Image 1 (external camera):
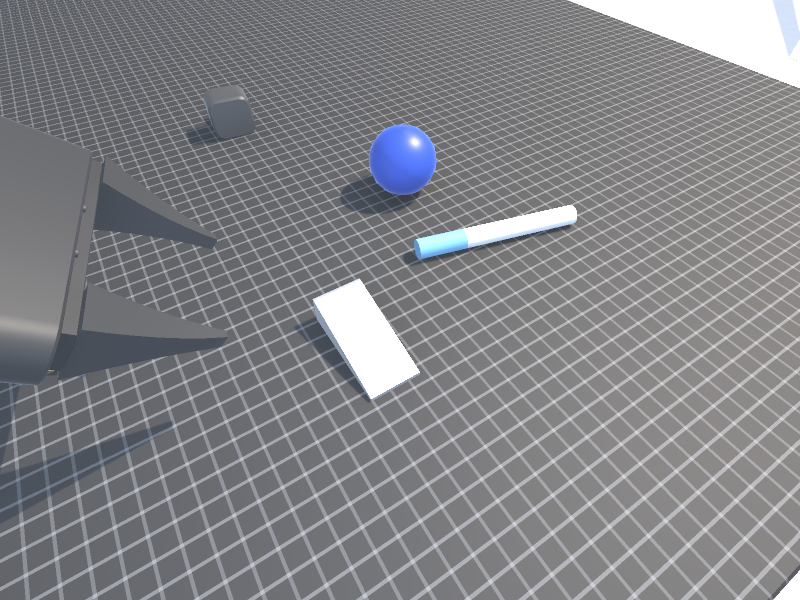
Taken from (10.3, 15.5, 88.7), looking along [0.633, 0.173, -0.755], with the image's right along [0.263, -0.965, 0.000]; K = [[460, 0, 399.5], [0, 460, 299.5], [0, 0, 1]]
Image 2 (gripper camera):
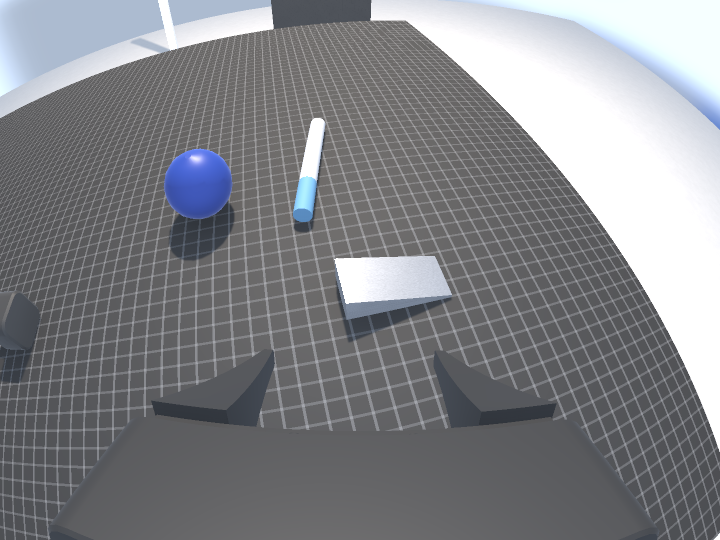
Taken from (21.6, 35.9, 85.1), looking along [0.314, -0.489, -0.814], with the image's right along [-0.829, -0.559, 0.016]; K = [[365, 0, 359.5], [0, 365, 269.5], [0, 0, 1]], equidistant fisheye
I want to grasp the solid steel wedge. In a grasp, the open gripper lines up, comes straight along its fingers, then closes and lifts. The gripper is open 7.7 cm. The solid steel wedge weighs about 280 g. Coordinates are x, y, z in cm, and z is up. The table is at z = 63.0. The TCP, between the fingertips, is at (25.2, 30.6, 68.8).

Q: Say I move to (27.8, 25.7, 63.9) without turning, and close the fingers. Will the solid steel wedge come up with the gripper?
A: No

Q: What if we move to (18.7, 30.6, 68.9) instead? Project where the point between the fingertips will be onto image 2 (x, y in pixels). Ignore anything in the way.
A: (473, 429)

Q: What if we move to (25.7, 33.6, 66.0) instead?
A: (313, 416)

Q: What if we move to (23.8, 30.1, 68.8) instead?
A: (385, 367)

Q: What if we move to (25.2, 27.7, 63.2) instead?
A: (379, 356)

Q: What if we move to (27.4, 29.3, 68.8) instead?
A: (333, 315)

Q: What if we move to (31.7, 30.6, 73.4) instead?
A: (231, 235)

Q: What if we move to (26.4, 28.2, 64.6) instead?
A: (360, 344)

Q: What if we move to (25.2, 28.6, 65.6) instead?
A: (373, 352)
